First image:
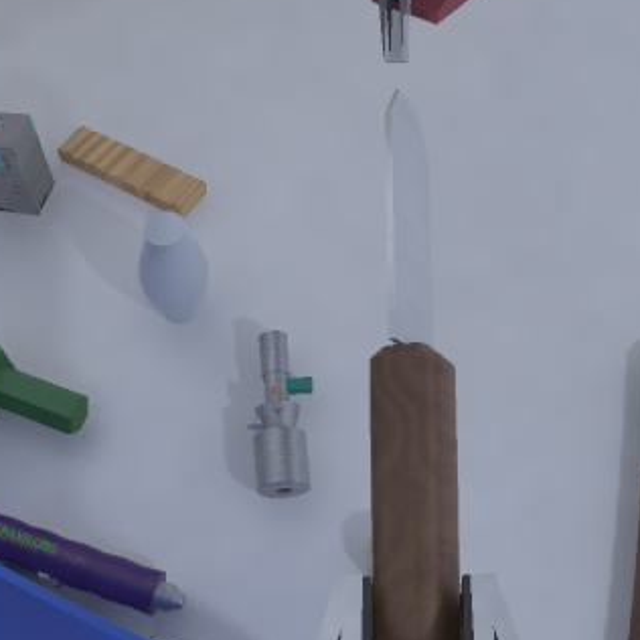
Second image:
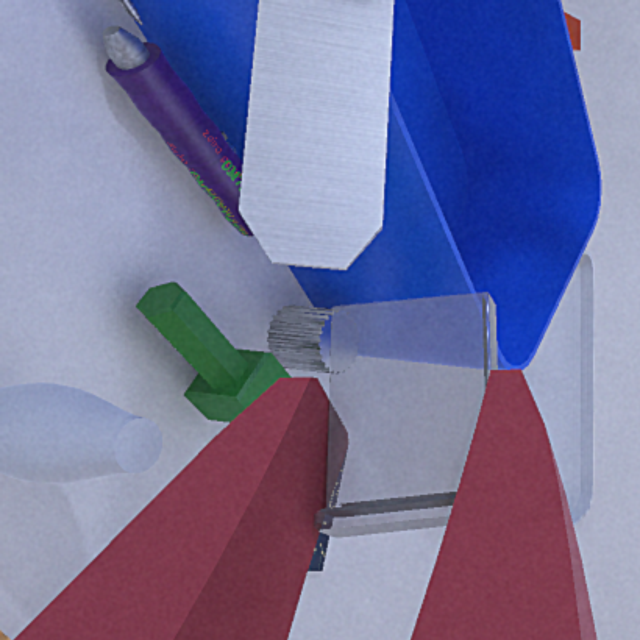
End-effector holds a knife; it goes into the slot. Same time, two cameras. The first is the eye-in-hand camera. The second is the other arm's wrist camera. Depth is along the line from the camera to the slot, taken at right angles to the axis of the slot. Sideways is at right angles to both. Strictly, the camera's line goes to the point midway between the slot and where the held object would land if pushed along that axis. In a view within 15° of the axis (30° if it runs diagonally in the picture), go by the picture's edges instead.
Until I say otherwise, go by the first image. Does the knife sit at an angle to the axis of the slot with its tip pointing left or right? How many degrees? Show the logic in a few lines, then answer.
Tip at (407, 102)
50 mm back along its center line: (412, 344)
If it were straight, that would be at (398, 347)
The difference has a component of 13.5 px right
At about 5.71 px/mm, that's 13.5 / 5.71 = 2.4 mm
Its rear end leans asin(2.4 / 50) = 3° that way, so its tip points left
=> left, 3 degrees
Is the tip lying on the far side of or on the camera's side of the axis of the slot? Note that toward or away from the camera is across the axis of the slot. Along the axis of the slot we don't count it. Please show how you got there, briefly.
The first image: tip at (407, 102), slot at (394, 29)
The second image: tip at (309, 266), slot at (415, 304)
Let g be the gap along the axis, d the offset away from the first image's camera, and s the offset to the right in the first image
s ≈ 2.9 mm
In the first image it looks 14.8 mm out along the axis: 0.81 g + 0.59 d - 0.01 s = 14.8
In the second image it looks -15.3 mm across the axis (right is positive): -0.94 d - 0.35 s = -15.3
Solving: g = 7.2 mm, d = 15.2 mm
=> far side
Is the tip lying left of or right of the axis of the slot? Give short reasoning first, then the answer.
Tip at (407, 102), slot at (394, 29)
Gap along the axis ≈ 7.1 mm
Pushed straight in, it lands at (408, 73)
Its miss has a component of 15.4 px right
Scale that way ≈ 5.34 px/mm
Offset = 15.4 / 5.34 = 2.9 mm
=> right
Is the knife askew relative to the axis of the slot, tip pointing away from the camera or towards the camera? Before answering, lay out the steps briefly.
Tip at (407, 102)
50 mm back along its center line: (412, 344)
If it were straight, that would be at (398, 347)
The difference has a component of 3.4 px towards the camera
At about 1.19 px/mm, that's 3.4 / 1.19 = 2.9 mm
Its rear end leans asin(2.9 / 50) = 3° that way, so its tip points away from the camera
=> away
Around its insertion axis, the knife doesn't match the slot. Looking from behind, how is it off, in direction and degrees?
Counter-clockwise by 20°
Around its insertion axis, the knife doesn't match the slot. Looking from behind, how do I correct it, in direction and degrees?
Clockwise by 20°
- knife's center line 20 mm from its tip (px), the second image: (317, 151)
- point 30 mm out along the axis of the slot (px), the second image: (415, 140)
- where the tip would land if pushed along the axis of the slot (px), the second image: (307, 307)
